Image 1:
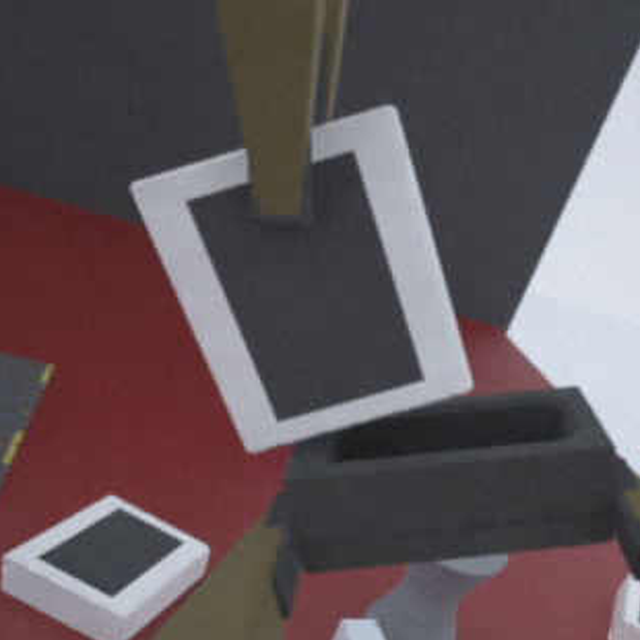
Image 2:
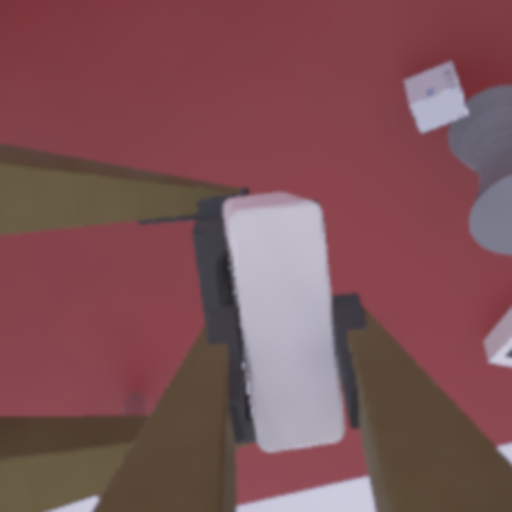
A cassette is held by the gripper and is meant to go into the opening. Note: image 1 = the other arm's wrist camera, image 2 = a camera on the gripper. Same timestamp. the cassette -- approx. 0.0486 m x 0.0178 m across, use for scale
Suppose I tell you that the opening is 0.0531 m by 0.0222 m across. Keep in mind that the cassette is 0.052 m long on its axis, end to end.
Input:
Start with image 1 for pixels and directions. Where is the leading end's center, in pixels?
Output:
(362, 411)
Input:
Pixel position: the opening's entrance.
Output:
(446, 426)
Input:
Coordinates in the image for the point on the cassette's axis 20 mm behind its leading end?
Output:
(330, 320)
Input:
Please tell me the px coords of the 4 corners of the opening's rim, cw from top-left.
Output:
(329, 418), (557, 396), (577, 435), (317, 461)
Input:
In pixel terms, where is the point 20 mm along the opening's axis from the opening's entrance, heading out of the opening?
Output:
(437, 336)
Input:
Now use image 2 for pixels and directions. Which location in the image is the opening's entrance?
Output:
(270, 340)
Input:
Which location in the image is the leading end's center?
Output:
(267, 287)
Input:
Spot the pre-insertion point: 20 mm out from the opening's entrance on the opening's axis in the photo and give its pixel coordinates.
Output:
(272, 372)
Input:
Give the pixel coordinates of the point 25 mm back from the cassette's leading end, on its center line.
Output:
(276, 305)
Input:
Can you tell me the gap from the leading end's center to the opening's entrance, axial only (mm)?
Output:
5 mm
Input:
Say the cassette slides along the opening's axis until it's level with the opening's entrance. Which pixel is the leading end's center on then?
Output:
(267, 281)
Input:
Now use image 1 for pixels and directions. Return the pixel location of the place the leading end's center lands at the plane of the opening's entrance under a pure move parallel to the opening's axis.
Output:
(366, 432)
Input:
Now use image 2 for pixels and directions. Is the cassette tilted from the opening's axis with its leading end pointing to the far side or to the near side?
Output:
far side
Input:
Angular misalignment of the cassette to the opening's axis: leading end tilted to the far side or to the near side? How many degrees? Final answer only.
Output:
far side, 11°
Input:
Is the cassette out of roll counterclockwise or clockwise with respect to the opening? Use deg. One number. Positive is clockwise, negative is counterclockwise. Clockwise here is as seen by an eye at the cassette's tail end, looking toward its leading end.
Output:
-1
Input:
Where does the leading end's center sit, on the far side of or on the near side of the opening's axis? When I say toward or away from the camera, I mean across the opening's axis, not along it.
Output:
near side
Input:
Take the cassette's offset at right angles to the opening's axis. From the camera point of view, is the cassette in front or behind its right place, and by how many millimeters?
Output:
In front, 17 mm
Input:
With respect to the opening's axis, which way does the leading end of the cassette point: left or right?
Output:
left
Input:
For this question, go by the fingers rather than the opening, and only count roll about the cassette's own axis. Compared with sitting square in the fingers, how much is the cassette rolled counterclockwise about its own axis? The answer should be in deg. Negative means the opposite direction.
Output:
1
